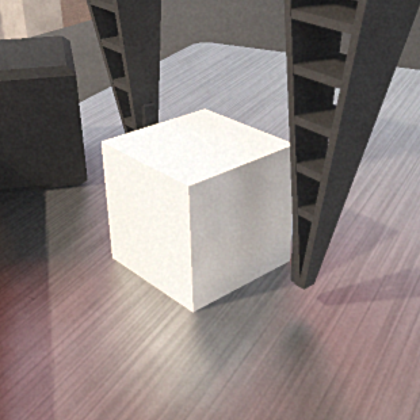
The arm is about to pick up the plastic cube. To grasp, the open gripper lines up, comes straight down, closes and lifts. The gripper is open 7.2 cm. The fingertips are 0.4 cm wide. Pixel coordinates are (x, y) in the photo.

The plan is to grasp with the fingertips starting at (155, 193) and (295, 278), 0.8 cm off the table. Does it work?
Yes.
